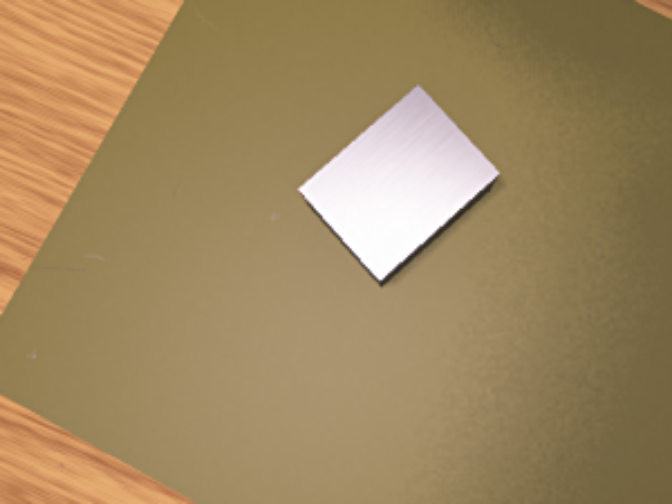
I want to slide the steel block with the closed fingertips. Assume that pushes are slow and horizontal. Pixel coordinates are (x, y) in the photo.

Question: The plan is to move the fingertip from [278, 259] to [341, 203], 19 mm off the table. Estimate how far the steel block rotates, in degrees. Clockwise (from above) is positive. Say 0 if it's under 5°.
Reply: 14
